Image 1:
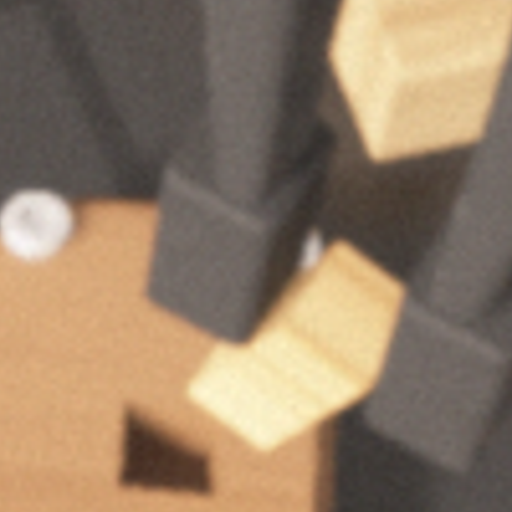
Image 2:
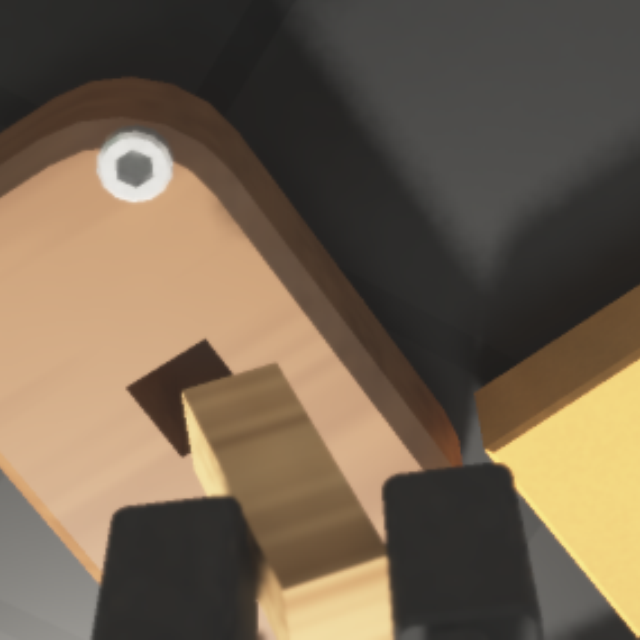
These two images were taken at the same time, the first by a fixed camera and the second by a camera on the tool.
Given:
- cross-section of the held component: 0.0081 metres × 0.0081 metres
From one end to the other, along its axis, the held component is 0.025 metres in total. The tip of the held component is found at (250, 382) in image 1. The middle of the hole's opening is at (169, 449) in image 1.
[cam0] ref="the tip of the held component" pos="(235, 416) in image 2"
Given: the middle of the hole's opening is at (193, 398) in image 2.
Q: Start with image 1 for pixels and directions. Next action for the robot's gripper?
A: Tilt the held component's rear end 14° left and 14° to the far side, pivoting on its tip. Roll it 27° counterclockwise, as seen from its rear end. Move the held component 5.5 mm left and 2.1 mm to the near side. Then guide it straight in.
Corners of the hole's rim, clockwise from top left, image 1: (124, 401), (221, 411), (215, 497), (117, 487)
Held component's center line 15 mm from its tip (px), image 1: (309, 344)
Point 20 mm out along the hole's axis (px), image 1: (193, 333)
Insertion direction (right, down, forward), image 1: [-0.05, 0.48, 0.88]
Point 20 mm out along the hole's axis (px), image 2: (180, 525)
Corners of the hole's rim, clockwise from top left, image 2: (125, 387), (205, 338), (261, 410), (181, 458)
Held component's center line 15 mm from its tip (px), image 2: (295, 527)
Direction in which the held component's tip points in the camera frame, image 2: [-0.36, -0.42, 0.83]
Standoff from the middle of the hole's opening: 10.7 mm
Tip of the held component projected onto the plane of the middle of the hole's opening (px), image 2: (239, 354)
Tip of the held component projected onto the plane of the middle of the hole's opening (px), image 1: (236, 442)
